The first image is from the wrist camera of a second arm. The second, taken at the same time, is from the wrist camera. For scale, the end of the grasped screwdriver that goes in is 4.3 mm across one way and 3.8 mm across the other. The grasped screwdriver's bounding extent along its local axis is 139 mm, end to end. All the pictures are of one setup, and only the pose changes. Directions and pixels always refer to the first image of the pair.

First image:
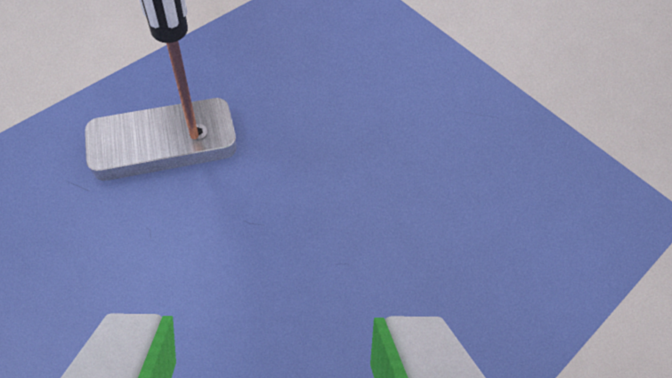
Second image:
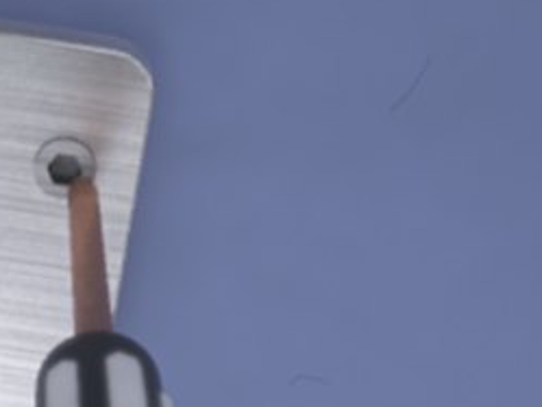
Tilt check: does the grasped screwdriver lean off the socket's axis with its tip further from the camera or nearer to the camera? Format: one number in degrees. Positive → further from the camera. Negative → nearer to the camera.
2
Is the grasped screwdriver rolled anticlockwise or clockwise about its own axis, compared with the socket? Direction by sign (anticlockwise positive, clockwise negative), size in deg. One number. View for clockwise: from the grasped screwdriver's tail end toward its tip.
10
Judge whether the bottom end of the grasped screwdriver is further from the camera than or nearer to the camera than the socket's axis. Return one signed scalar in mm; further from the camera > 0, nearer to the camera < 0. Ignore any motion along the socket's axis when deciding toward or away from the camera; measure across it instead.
-2.9
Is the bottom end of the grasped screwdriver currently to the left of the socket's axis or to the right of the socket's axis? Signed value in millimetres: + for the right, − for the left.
-2.2
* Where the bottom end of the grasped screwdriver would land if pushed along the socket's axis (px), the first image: (194,137)
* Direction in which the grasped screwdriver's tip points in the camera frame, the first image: [-0.01, 0.45, 0.89]

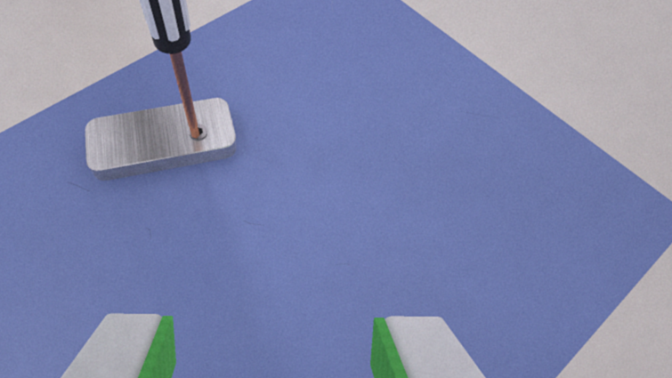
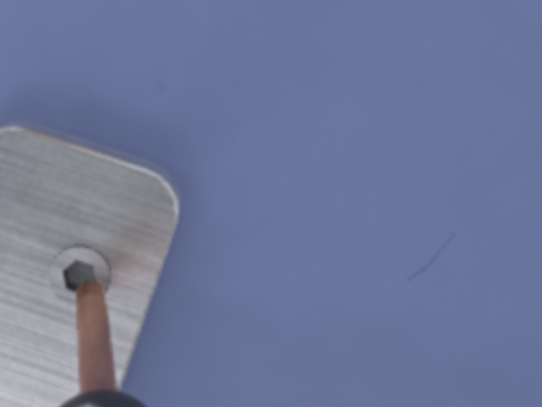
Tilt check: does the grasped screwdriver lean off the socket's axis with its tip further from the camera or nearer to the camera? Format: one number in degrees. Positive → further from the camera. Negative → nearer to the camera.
6
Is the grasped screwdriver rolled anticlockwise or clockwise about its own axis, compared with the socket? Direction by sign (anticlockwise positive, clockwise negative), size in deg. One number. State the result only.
1
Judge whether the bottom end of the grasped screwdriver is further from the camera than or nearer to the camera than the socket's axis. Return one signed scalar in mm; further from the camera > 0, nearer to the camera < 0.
-2.2
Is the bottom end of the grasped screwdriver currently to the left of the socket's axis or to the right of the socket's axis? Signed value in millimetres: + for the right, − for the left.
-1.5
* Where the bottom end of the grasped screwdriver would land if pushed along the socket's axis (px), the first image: (195,135)
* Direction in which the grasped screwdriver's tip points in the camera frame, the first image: [-0.03, 0.38, 0.92]

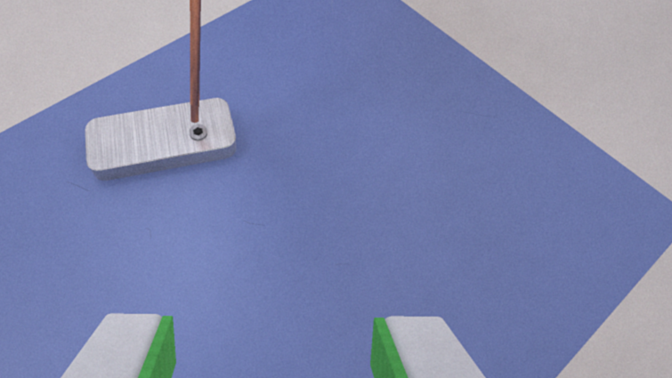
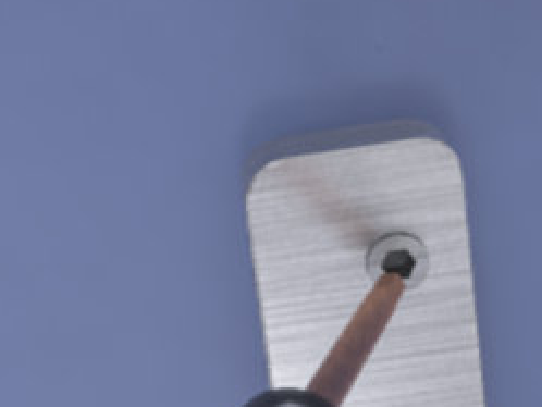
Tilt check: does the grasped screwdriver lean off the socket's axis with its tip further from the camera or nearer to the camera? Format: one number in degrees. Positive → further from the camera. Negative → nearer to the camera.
-16
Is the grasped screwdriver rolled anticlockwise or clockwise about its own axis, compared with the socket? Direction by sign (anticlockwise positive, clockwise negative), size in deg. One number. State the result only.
-1
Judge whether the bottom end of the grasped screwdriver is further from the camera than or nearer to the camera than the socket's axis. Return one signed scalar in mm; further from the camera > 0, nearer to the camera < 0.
2.1
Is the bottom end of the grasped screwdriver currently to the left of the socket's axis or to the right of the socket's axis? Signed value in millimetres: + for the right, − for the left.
-0.5
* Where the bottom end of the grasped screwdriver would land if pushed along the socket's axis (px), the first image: (196,128)
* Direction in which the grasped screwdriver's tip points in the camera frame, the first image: [-0.11, 0.72, 0.68]

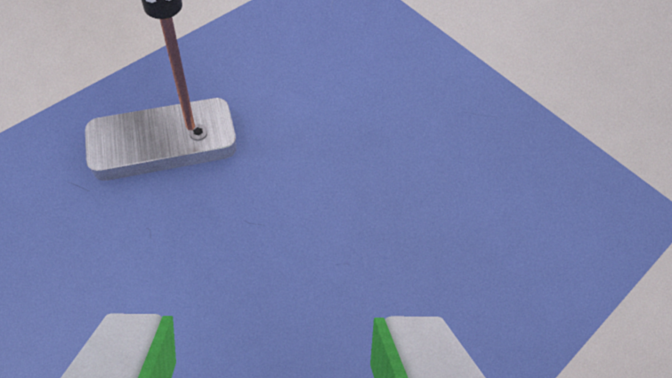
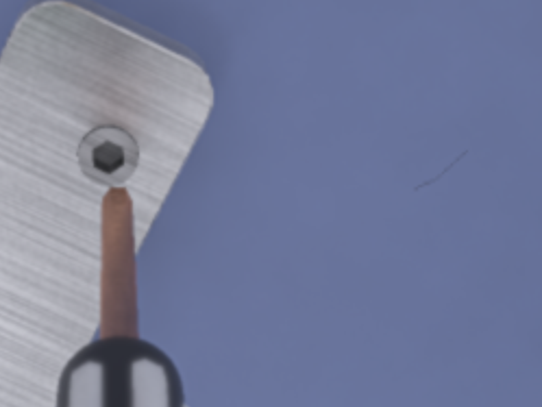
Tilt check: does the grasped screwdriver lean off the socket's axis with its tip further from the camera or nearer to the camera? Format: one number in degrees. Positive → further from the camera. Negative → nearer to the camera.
0
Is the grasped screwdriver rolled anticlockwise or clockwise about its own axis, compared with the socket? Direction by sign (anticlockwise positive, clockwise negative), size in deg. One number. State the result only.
22
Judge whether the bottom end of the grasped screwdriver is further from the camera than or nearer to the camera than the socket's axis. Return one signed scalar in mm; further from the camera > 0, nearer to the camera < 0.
-2.7
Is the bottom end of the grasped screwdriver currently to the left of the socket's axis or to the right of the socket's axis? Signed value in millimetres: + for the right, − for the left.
-3.0
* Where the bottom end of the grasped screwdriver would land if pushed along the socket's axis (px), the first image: (192,137)
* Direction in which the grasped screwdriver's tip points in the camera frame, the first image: [-0.01, 0.48, 0.88]

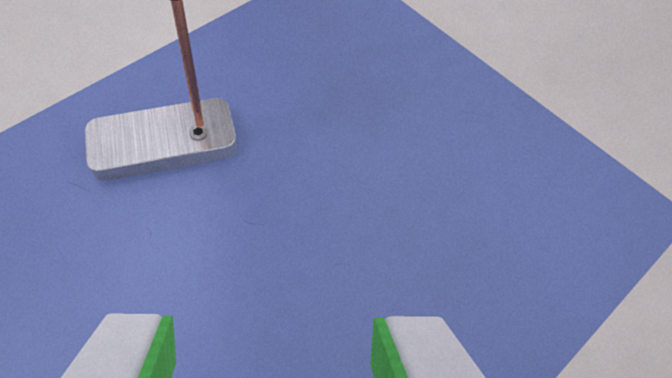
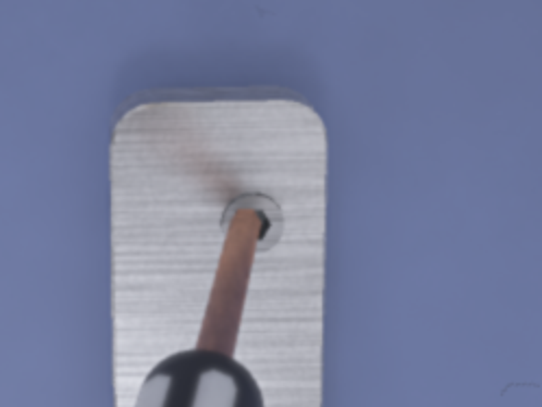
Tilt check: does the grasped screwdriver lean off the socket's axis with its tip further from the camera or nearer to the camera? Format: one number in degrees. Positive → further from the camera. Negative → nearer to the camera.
-9
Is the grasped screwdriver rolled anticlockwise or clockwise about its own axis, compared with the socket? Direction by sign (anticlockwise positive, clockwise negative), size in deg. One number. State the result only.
0
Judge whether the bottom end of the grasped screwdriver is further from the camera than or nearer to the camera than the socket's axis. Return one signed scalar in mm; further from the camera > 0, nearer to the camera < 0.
1.4
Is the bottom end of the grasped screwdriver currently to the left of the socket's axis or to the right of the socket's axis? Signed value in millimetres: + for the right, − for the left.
1.5
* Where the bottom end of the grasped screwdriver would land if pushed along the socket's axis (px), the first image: (200,128)
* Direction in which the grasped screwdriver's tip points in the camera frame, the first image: [0.02, 0.61, 0.79]

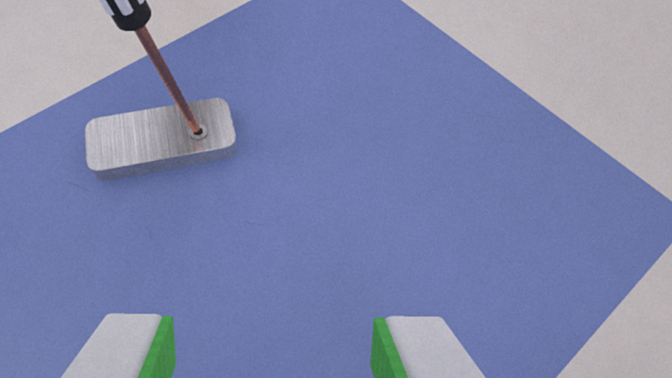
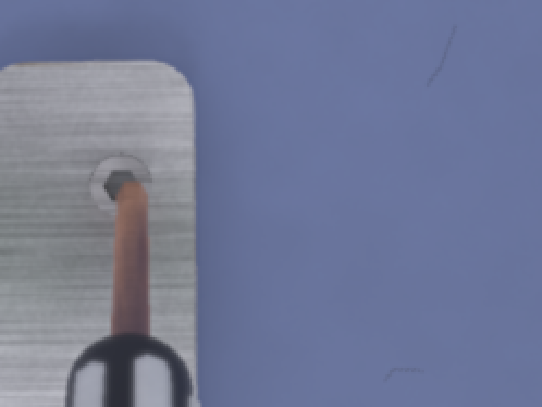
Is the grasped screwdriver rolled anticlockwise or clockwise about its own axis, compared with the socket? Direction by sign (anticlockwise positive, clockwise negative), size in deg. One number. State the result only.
0
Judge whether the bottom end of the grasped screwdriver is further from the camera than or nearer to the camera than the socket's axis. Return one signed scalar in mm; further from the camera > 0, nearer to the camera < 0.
-1.5
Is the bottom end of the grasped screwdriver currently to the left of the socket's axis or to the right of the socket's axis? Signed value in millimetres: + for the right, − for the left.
-0.7
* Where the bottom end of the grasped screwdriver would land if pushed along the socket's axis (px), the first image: (197,134)
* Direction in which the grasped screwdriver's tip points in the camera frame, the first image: [0.17, 0.45, 0.87]
